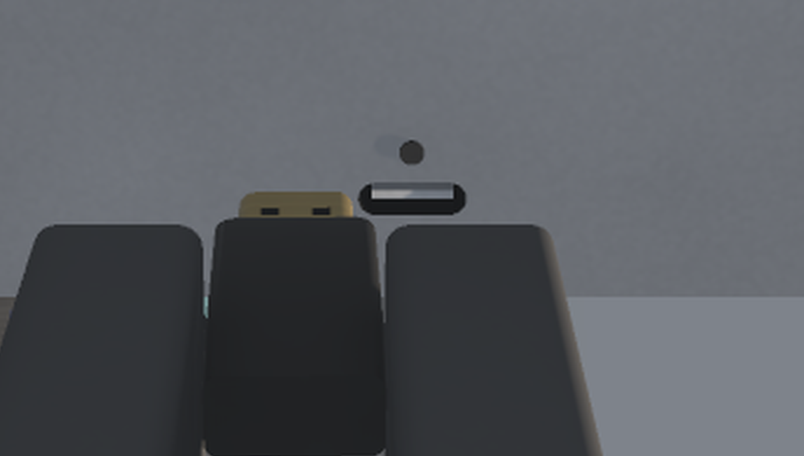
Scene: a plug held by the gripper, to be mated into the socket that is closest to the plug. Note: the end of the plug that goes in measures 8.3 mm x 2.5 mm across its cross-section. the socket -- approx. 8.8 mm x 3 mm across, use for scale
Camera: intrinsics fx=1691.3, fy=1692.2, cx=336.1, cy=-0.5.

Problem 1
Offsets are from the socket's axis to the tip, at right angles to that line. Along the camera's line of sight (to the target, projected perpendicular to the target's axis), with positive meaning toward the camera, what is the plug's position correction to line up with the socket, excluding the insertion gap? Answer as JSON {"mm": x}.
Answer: {"mm": -5}
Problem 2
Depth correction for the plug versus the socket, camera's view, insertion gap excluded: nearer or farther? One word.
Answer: farther
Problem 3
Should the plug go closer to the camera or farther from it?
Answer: Farther
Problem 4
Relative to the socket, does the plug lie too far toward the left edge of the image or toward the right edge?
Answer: It lies too far toward the left edge.
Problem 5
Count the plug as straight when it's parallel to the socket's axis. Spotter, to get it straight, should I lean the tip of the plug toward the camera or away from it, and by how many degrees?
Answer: Toward the camera, 2°
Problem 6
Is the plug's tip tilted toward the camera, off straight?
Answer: No.
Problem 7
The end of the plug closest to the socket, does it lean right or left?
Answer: It leans left.
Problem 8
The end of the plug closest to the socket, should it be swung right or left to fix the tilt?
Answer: It should be swung right.
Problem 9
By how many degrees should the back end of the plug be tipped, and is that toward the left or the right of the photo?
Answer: 3°, toward the left.
